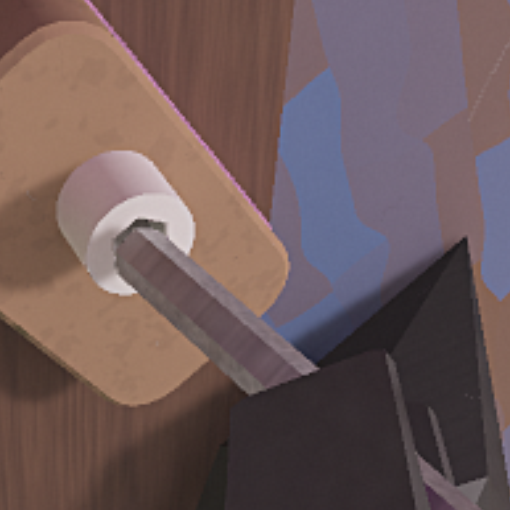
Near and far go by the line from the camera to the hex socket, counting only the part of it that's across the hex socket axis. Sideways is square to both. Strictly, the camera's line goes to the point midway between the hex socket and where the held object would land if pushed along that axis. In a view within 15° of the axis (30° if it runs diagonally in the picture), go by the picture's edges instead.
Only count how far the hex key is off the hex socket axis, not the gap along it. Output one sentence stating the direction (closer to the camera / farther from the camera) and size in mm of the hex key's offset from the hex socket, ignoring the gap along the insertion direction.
The hex key is 1.5 mm closer to the camera.
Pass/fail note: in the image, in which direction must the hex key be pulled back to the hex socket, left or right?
Right
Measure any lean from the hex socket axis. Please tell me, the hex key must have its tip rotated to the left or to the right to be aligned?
To the right.
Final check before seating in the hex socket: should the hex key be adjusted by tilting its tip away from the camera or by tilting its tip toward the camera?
It should be adjusted by tilting its tip 6° away from the camera.
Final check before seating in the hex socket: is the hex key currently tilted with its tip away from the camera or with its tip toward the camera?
It is tilted with its tip 6° toward the camera.
